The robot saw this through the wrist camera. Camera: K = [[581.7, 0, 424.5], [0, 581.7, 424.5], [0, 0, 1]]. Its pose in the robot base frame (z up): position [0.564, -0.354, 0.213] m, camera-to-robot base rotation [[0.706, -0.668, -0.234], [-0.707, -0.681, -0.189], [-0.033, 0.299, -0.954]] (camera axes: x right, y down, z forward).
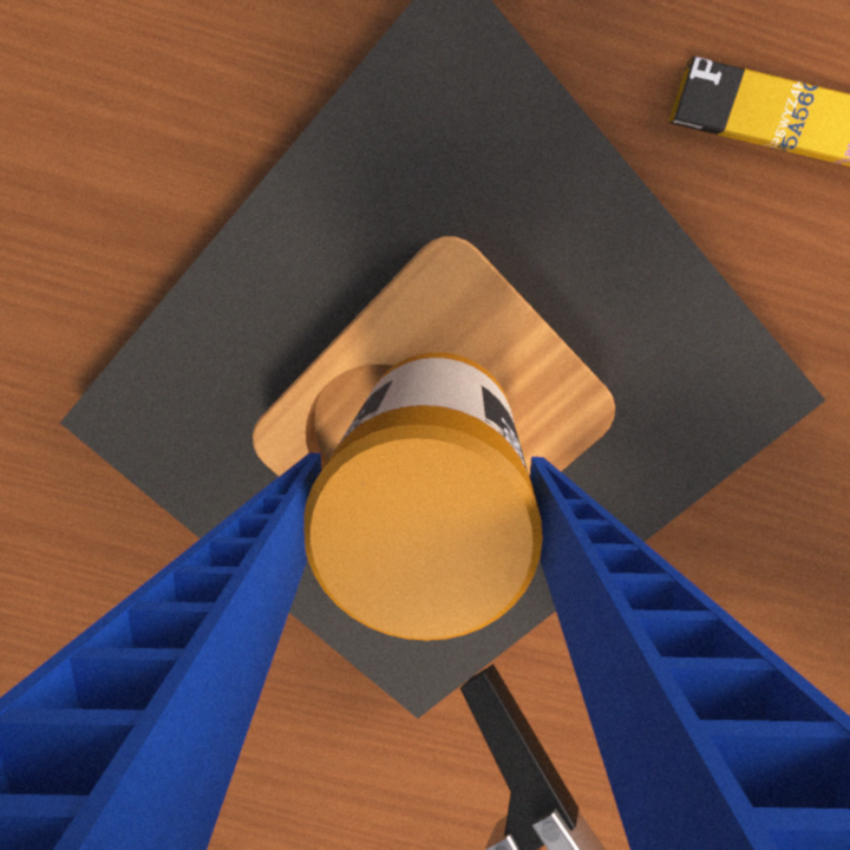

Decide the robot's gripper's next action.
Shift the held container 17 mm left and 9 mm farther from the camera. Then guide it straight in.
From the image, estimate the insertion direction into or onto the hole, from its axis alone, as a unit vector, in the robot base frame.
[0.00, 0.00, -1.00]
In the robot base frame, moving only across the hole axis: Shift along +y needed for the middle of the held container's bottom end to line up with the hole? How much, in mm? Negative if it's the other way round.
9
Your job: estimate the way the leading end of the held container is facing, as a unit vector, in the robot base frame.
[0.02, -0.02, -1.00]
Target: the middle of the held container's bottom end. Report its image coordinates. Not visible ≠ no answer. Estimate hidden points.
(437, 423)
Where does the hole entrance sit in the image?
(380, 438)
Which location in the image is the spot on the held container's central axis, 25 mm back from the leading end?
(434, 450)
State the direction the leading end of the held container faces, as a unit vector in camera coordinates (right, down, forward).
[0.06, -0.30, 0.95]
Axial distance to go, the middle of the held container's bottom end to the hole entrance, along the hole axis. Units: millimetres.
2 mm
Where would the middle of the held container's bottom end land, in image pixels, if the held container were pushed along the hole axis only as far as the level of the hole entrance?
(438, 421)
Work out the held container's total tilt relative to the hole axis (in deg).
2
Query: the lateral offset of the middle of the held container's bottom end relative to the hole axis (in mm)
20
